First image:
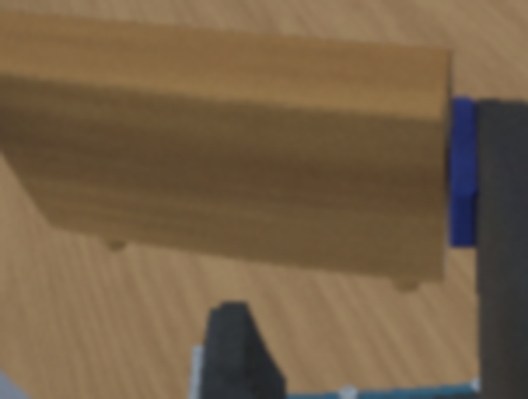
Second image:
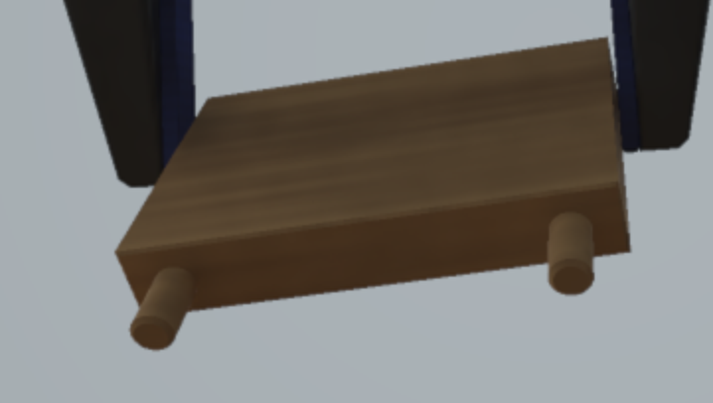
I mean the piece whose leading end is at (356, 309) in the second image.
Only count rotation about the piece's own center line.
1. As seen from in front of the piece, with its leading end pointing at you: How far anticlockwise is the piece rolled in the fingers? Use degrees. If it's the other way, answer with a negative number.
4.5
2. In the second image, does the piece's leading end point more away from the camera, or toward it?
toward
